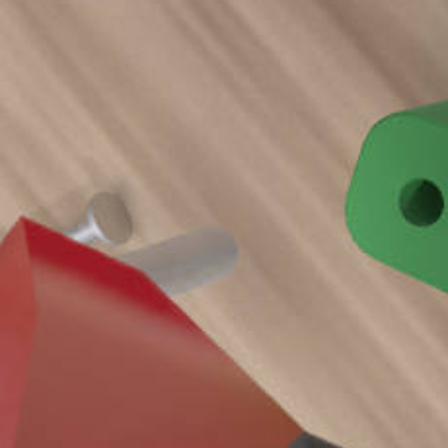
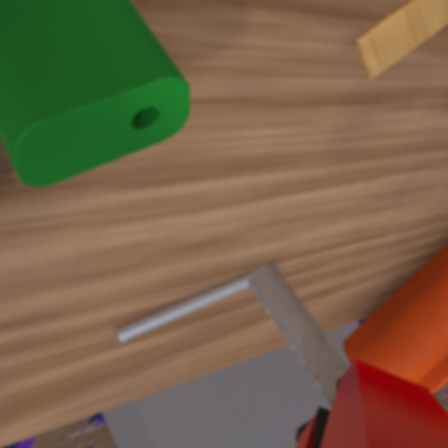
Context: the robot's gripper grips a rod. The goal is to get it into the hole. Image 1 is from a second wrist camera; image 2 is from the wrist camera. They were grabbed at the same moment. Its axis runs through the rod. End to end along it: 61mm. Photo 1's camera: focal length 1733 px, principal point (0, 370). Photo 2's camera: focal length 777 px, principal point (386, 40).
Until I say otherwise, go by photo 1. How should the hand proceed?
Swing the rod's rear end 2° toward the camera, pivoting on its tip. Shift the rod 1.8 mm down in the image and 1.8 mm toward the camera. Then slide it straight in.
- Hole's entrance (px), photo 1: (421, 202)
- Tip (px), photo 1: (215, 252)
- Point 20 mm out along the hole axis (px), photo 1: (331, 233)
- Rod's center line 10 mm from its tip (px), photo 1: (153, 274)
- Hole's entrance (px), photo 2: (145, 118)
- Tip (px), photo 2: (262, 274)
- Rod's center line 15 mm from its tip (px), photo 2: (314, 349)
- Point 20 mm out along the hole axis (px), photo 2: (195, 198)
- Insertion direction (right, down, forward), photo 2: [-0.59, -0.63, 0.51]
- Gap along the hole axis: 37.9 mm
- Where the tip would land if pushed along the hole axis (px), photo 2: (158, 114)
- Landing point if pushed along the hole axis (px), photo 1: (401, 192)

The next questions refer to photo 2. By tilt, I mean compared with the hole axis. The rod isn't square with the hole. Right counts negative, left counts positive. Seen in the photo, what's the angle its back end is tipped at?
-2°

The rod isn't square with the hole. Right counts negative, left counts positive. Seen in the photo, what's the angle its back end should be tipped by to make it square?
2°

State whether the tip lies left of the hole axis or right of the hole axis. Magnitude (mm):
2.3 mm right

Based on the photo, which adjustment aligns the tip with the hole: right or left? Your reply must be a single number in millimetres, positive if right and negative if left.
-2.3
